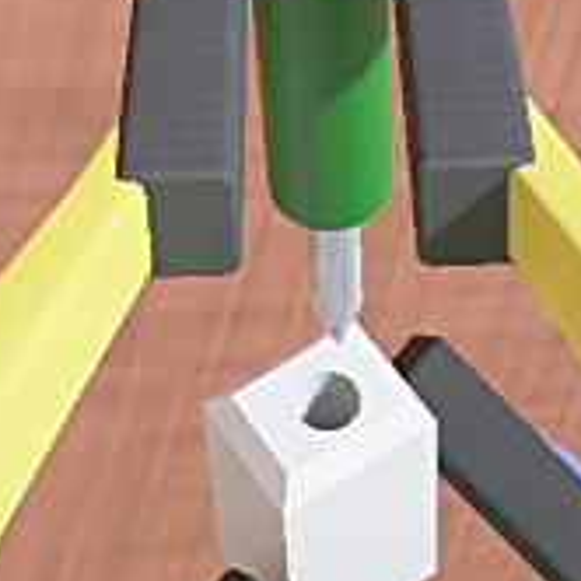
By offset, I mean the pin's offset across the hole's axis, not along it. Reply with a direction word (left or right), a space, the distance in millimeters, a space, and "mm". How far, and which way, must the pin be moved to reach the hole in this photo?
left 1.5 mm
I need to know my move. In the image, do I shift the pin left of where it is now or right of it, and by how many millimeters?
Left of it, 1.5 mm
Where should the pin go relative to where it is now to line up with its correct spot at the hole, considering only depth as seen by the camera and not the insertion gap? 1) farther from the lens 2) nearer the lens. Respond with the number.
2
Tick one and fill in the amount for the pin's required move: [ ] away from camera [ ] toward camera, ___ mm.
Toward camera, 2.9 mm
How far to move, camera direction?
2.9 mm toward the camera.
